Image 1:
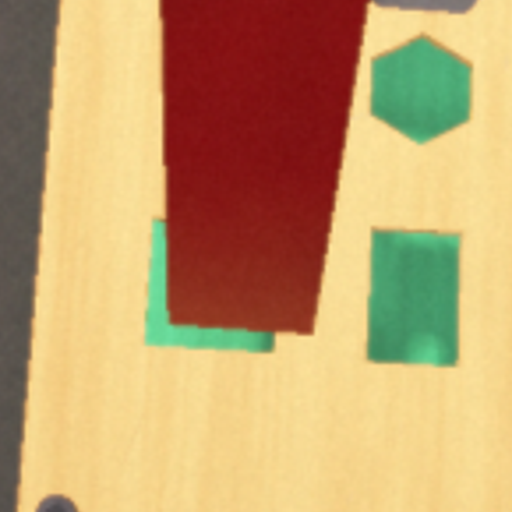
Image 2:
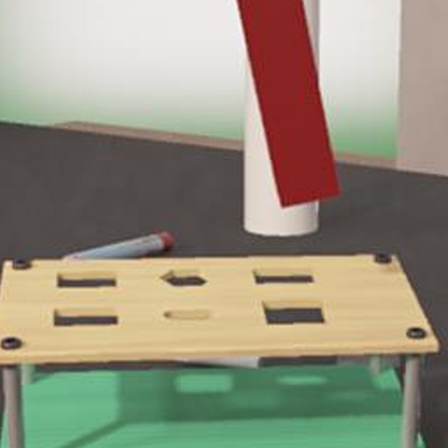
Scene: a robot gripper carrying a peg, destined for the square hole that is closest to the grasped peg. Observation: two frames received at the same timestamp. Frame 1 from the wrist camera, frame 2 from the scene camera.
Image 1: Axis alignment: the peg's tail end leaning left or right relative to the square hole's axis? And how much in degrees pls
right, 1°
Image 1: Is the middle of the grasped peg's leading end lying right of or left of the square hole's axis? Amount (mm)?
right, 4 mm
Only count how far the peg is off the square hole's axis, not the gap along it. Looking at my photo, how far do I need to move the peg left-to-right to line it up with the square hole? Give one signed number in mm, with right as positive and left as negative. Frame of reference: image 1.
-4 mm
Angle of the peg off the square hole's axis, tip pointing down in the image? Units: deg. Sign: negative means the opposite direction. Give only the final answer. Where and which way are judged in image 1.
+12
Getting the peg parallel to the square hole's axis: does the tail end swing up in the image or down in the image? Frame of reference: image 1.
down
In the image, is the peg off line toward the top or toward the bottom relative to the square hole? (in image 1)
Toward the bottom
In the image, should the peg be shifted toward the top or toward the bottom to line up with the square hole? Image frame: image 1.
Toward the top
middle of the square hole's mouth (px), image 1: x=212, y=284
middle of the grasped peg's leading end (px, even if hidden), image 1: x=244, y=264
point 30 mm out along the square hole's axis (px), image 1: x=211, y=244
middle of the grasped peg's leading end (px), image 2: x=307, y=193
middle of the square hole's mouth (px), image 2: x=294, y=311
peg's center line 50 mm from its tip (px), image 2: x=274, y=28
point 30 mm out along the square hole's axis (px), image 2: x=297, y=218
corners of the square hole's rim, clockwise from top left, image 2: x=260, y=300, x=321, y=299, x=329, y=323, x=266, y=325
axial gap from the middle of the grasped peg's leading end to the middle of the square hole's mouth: 36 mm
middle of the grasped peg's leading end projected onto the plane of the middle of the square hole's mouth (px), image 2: x=304, y=305
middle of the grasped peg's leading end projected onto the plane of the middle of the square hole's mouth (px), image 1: x=241, y=310
